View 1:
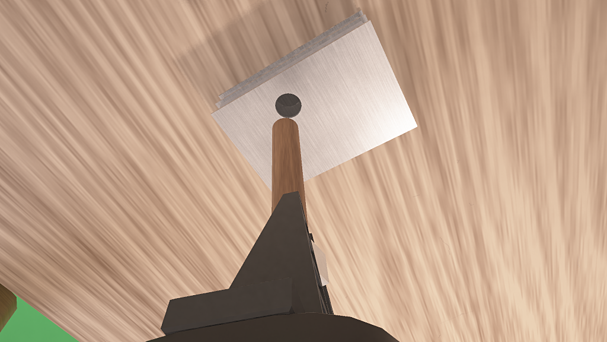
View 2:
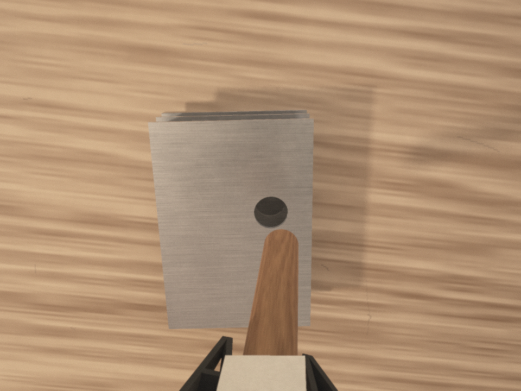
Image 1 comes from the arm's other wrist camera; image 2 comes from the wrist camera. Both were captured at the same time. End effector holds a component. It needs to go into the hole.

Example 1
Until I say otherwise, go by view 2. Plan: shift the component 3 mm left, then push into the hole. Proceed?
No. Swing the component's tail end 5° right, pivoting on its tip. Then make that move, and guide it straight in.
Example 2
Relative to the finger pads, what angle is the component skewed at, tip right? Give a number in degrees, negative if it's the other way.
+5
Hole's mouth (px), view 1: (288,105)
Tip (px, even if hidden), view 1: (285,127)
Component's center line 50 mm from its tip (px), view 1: (288,189)
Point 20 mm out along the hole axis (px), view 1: (288,119)
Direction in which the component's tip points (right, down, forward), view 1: [-0.06, -0.63, 0.78]
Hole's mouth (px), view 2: (270,212)
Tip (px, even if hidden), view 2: (281,243)
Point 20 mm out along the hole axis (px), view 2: (272,228)
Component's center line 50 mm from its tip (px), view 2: (274,310)
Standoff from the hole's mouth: 36 mm
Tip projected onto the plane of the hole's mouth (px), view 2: (277,213)
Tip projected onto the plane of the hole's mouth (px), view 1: (285,101)
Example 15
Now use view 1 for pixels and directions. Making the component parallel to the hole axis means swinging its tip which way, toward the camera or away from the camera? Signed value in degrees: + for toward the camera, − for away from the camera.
-5
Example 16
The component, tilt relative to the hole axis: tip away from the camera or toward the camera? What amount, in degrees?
Toward, 5°
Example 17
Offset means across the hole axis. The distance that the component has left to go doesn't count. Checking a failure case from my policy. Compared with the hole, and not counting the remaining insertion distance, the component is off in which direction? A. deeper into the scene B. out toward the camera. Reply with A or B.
B
